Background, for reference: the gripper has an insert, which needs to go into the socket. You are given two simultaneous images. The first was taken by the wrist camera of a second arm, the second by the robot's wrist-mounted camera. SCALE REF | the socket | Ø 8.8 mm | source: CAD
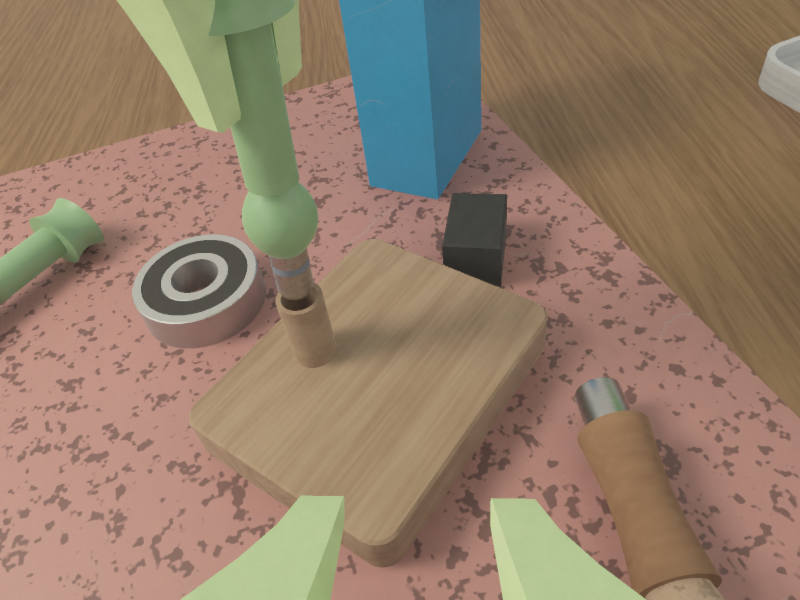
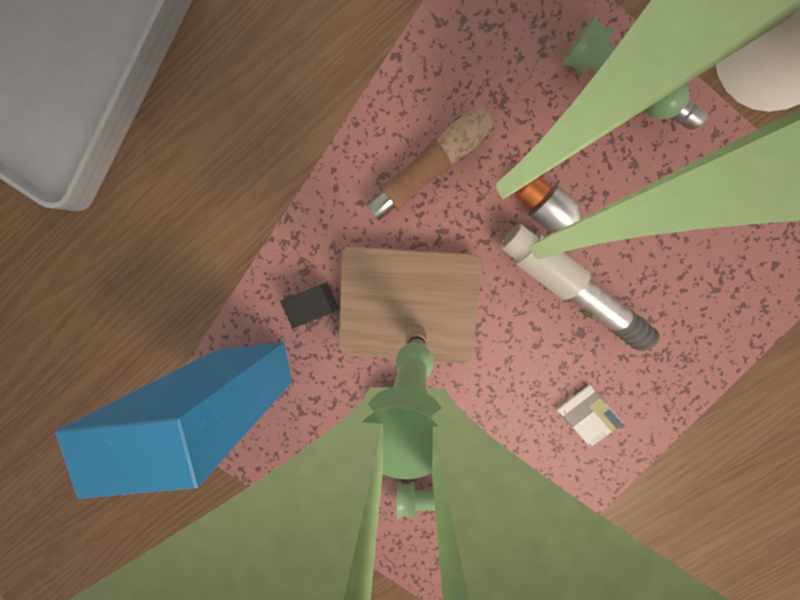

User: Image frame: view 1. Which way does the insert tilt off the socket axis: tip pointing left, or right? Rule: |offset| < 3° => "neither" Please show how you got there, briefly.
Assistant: Tip at (296, 290)
50 mm back along its center line: (251, 85)
If it were straight, that would be at (236, 95)
The difference has a component of 17.8 px right
At about 5.62 px/mm, that's 17.8 / 5.62 = 3.2 mm
Its rear end leans asin(3.2 / 50) = 4° that way, so its tip points left
So: left

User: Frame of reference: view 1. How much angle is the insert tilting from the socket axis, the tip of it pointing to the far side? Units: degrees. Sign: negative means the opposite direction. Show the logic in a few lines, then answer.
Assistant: If it were straight, the insert would be seen about 46° from end-on
It's seen about 49° from end-on
Its rear end leans 49 - 46 = 3° to the far side, so its tip points to the near side
So: -3

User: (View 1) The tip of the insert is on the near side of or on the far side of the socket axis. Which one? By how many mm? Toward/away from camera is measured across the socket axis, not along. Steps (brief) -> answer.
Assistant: View 1: tip at (296, 290), socket at (298, 297)
View 2: tip at (417, 346), socket at (416, 344)
Let g be the gap along the axis, d the offset away from view 1's camera, and s the offset to the right in view 1
s ≈ 0.0 mm
In view 1 it looks 1.7 mm out along the axis: 0.71 g + 0.7 d = 1.7
In view 2 it looks 0.1 mm across the axis (right is positive): -0.72 d - 0.7 s = 0.1
Solving: g = 2.5 mm, d = -0.1 mm
So: 0.1 mm to the near side

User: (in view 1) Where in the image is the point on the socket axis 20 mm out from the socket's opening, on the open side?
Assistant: (279, 233)

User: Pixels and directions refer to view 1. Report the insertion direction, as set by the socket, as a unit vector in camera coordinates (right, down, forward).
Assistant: [0.10, 0.68, 0.73]

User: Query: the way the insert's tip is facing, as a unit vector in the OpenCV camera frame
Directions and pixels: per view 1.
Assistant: [0.06, 0.73, 0.68]

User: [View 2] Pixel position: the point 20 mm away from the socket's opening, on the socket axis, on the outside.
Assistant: (418, 359)

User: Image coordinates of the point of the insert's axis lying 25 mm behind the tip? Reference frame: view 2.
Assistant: (413, 365)

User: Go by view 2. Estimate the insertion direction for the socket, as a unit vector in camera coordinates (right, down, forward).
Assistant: [0.03, -0.16, 0.99]

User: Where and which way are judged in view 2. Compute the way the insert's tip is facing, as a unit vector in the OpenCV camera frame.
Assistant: [0.11, -0.16, 0.98]

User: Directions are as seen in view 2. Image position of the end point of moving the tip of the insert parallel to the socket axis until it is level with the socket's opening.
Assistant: (416, 344)

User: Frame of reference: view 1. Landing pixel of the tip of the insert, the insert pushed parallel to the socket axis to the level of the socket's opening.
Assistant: (298, 297)

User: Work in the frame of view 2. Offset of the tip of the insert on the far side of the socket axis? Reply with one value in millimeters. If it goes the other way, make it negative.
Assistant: 0.0
